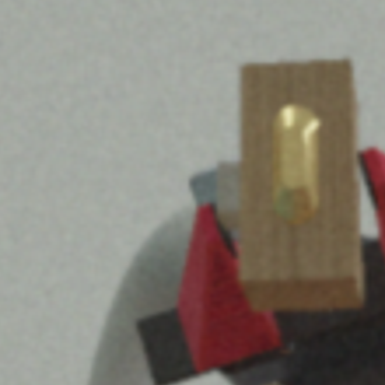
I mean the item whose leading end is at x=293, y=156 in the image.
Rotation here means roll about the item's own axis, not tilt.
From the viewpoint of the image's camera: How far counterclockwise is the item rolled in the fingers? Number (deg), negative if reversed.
-17
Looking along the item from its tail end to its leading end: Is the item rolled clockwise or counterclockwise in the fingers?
Counterclockwise
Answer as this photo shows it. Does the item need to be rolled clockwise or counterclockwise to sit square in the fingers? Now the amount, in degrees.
17 degrees counterclockwise
